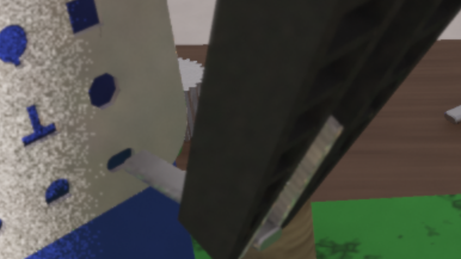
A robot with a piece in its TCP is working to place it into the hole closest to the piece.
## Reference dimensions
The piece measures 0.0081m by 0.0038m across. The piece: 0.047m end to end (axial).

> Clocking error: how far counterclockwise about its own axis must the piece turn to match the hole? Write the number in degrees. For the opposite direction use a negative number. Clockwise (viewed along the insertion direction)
0
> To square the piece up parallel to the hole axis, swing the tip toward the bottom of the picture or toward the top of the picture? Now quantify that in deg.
1° down
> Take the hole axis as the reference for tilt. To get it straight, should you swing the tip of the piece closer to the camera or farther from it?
farther
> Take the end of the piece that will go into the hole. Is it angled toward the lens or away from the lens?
Toward the lens
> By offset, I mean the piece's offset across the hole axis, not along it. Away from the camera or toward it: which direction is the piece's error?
Toward the camera.
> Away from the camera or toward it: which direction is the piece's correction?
Away from the camera.
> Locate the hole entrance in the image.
(121, 160)
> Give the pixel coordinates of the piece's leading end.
(134, 160)
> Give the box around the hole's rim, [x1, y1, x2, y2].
[106, 147, 135, 172]
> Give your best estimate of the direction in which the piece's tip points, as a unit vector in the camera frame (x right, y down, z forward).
[-0.75, -0.43, 0.50]
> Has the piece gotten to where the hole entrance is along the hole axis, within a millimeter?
No
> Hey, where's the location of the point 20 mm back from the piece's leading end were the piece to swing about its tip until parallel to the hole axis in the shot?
(186, 188)
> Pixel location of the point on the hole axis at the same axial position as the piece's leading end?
(137, 168)
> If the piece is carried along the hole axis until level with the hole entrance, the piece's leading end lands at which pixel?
(118, 151)
